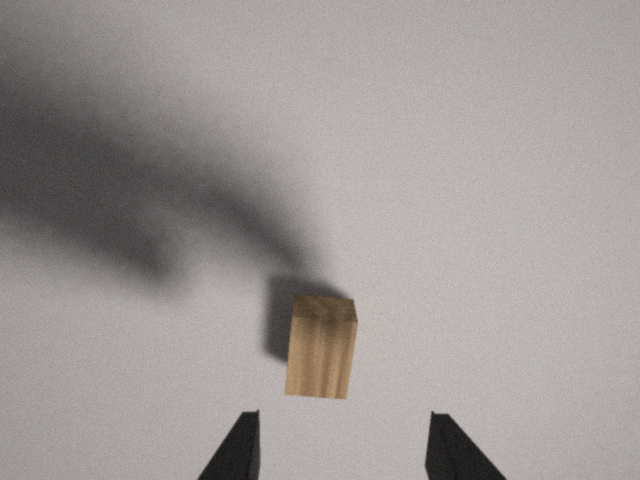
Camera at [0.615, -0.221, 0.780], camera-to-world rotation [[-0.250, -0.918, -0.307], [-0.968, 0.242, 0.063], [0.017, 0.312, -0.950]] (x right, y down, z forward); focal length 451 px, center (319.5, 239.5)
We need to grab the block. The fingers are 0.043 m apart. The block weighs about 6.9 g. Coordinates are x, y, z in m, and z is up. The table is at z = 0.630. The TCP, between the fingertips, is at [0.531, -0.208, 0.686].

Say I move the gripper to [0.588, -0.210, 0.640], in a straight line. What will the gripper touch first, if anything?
Nothing

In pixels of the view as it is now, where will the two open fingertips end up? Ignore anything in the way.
[230, 186] and [367, 189]

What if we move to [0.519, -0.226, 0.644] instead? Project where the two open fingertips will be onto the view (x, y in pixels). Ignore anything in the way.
[332, 365] and [454, 367]

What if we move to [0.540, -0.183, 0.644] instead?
[195, 344] and [322, 346]
